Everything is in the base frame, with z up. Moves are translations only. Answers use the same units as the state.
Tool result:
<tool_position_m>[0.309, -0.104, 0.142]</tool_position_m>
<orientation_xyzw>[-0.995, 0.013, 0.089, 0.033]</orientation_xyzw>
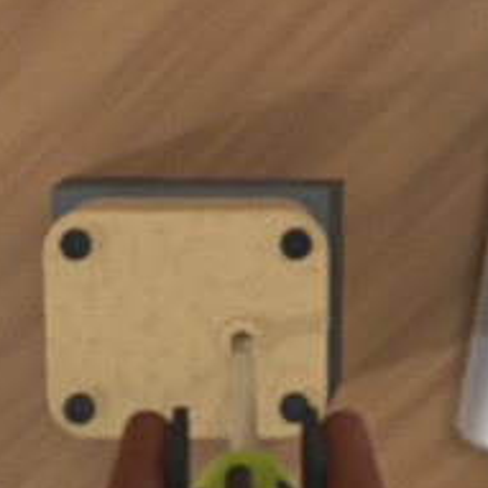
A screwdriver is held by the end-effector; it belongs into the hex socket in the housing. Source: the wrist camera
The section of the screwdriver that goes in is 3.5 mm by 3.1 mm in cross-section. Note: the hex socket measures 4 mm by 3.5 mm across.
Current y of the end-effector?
-0.104 m
